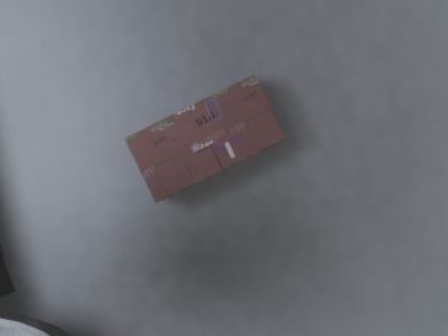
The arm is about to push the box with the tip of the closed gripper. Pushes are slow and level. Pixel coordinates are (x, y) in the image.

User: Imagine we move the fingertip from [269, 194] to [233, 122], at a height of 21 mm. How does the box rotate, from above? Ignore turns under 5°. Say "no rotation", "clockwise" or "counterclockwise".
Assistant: counterclockwise
